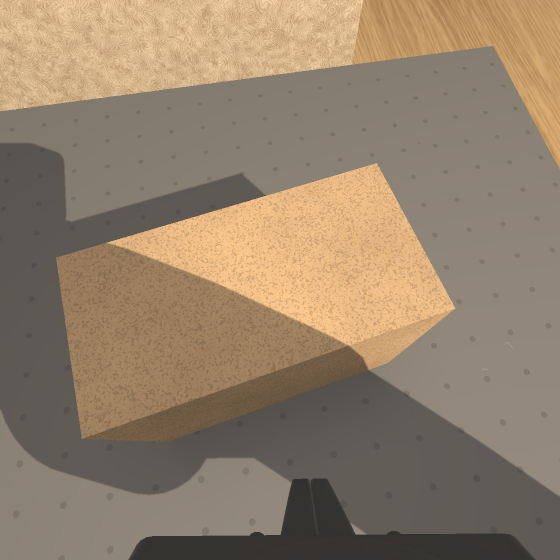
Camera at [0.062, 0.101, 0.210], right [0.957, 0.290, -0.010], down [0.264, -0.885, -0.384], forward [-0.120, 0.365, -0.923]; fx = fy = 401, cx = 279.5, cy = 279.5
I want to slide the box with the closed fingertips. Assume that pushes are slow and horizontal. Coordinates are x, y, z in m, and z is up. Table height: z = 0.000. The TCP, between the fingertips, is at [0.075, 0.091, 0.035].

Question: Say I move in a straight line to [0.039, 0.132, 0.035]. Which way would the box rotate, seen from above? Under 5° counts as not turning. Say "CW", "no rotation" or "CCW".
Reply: CW
